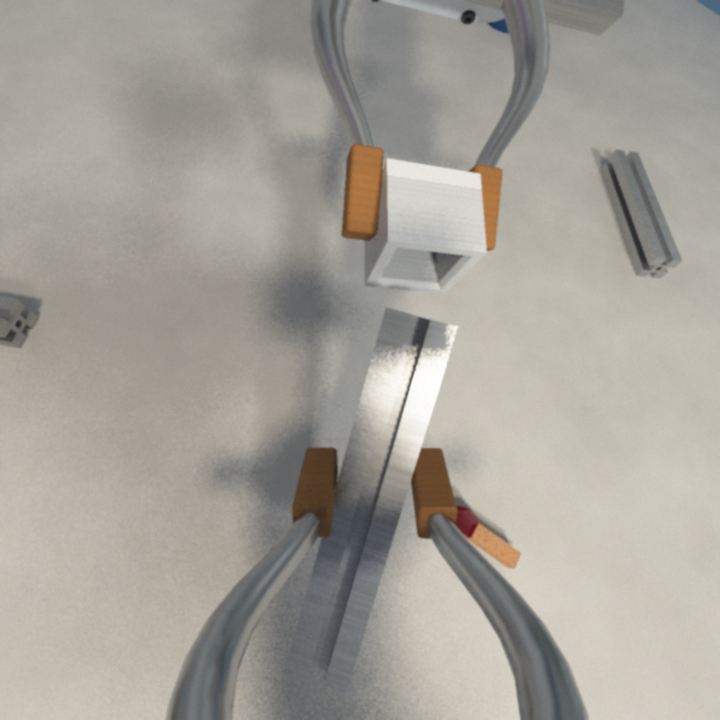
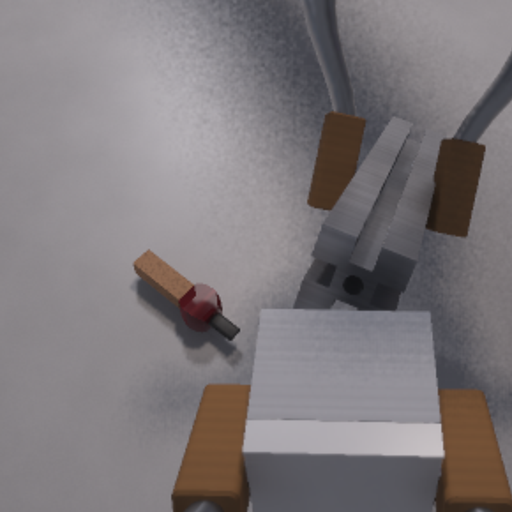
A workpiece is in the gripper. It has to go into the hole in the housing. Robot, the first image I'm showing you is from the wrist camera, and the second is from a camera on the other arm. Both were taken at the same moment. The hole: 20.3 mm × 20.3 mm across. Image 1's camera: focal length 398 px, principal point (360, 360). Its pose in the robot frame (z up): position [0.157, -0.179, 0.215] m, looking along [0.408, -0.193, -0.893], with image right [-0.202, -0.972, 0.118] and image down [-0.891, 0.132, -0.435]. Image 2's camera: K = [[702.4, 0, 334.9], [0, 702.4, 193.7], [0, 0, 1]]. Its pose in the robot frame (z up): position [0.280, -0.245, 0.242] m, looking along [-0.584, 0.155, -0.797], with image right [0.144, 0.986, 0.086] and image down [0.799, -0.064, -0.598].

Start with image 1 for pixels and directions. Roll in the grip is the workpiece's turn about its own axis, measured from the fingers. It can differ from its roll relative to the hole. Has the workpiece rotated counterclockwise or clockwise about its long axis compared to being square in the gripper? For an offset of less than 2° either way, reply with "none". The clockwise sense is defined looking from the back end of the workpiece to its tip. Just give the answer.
Counterclockwise

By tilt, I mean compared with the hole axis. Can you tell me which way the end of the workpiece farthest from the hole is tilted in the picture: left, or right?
Left

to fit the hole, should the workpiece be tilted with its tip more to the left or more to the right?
left

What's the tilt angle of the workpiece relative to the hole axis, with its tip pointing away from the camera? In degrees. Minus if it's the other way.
-19

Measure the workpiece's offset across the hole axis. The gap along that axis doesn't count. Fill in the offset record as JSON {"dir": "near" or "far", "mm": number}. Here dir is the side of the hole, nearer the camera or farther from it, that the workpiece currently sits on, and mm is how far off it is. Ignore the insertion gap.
{"dir": "near", "mm": 2.6}

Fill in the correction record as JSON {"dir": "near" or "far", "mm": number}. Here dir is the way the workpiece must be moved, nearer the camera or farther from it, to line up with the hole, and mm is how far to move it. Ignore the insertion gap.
{"dir": "far", "mm": 2.6}

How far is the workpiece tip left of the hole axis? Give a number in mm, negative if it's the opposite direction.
0.6

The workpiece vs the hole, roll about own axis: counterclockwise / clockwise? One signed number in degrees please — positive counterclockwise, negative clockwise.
16
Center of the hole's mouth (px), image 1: (420, 270)
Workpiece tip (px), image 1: (420, 317)
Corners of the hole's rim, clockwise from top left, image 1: (398, 250), (465, 258), (438, 287), (380, 281)
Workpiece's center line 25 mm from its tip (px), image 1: (396, 397)
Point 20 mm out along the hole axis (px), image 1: (422, 331)
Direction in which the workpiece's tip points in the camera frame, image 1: [0.26, -0.96, -0.12]
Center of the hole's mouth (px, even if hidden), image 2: (344, 360)
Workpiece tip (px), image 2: (353, 285)
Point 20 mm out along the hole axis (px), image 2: (346, 279)
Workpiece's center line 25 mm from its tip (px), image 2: (371, 241)
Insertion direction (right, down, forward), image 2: [-0.02, 0.66, -0.75]
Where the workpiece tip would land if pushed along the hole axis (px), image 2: (352, 353)
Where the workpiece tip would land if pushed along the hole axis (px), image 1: (418, 266)

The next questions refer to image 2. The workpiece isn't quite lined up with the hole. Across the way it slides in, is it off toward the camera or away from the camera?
toward

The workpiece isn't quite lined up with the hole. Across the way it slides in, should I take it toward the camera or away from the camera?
away

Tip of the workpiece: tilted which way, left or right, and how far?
10° to the left

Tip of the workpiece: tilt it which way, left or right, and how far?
10° to the right

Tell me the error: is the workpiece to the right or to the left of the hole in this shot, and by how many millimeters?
To the right, 1.5 millimeters

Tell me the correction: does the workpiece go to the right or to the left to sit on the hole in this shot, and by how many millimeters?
To the left, 1.5 millimeters
